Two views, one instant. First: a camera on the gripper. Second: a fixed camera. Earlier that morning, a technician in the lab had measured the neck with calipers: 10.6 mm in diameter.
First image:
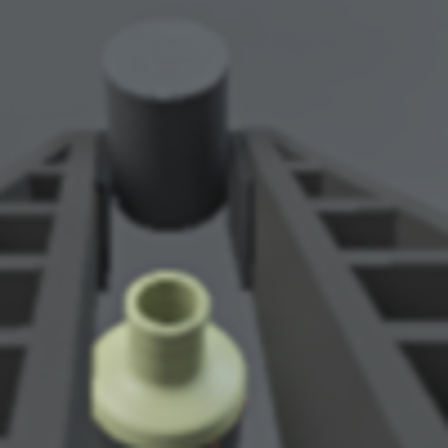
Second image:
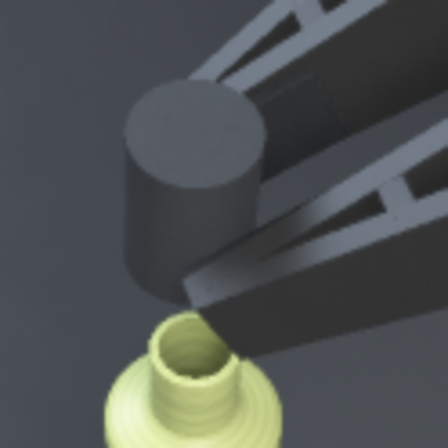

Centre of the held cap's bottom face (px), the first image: [170, 194]
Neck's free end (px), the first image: [167, 301]
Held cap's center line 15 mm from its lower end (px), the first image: [167, 97]
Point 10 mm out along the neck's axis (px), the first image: [168, 246]
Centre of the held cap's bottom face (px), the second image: [187, 253]
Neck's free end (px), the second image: [195, 347]
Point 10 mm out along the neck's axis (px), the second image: [197, 296]
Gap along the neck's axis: 17.9 mm
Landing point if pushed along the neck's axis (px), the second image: [185, 348]
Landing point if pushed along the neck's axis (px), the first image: [169, 295]
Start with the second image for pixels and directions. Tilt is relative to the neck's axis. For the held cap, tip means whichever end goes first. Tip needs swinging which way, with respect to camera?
Toward the camera.
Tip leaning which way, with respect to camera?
Away from the camera.
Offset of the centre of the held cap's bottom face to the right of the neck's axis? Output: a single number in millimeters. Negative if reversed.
-1.1
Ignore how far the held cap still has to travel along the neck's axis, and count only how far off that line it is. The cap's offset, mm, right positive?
-1.1 mm
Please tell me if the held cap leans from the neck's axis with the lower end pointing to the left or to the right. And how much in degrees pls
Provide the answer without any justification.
1° left
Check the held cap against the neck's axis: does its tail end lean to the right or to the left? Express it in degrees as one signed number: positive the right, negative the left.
1
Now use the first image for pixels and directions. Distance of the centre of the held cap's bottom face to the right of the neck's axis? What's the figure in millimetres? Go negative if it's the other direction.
0.2
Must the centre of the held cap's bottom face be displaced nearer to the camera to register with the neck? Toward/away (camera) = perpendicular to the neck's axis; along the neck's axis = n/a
Yes
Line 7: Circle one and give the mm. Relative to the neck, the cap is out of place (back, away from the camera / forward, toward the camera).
Back, away from the camera, 1.1 mm
